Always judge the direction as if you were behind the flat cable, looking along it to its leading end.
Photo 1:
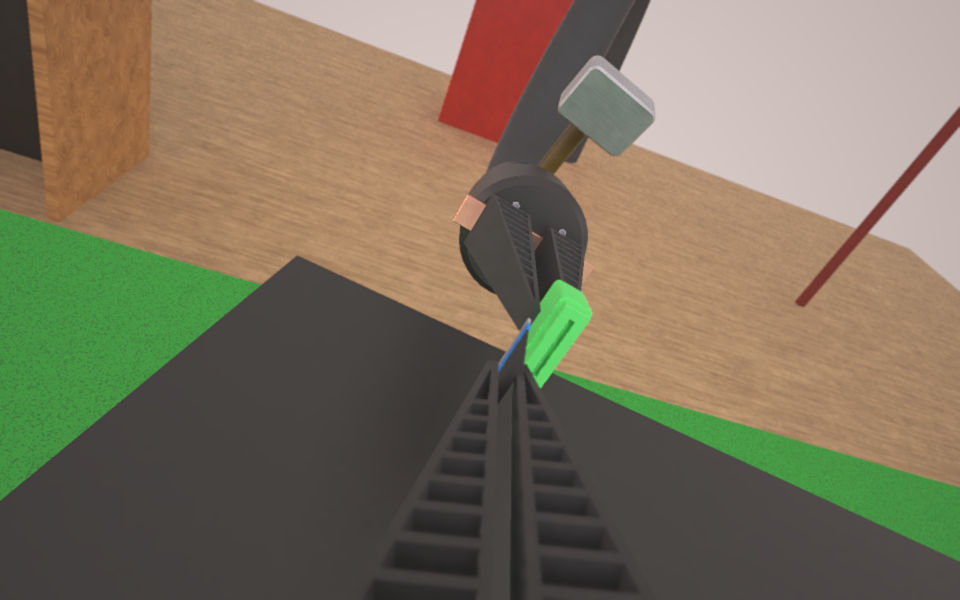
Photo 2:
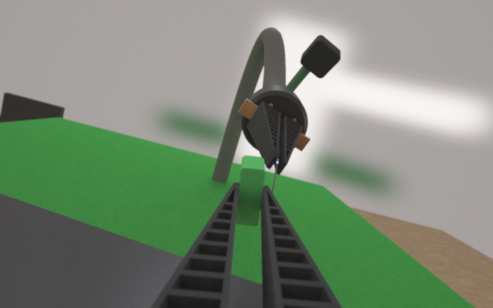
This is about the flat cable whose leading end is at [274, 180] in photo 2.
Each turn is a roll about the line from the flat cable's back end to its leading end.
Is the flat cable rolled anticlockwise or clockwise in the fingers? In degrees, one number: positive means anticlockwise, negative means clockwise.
-24.2

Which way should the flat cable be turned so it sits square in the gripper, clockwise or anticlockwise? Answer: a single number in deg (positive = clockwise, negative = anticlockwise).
-24.2
